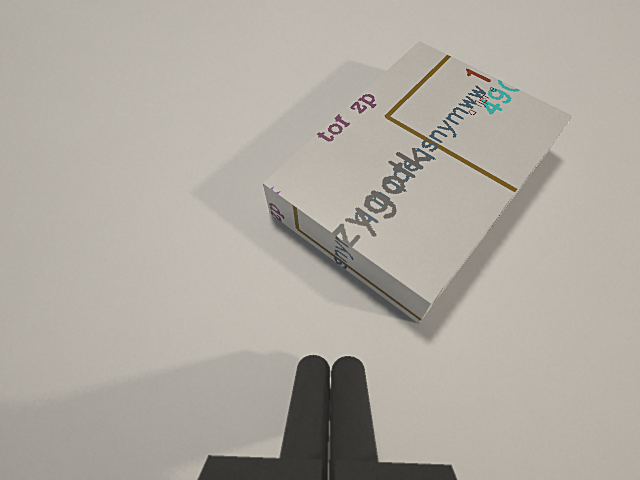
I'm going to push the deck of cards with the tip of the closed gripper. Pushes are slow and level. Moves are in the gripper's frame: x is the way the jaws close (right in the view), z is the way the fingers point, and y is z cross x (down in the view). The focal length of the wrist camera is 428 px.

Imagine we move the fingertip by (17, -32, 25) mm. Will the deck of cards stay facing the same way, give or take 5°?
Yes

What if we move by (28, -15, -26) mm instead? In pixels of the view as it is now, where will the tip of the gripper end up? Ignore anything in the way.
(467, 383)

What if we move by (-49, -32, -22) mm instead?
(100, 285)

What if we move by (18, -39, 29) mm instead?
(389, 230)
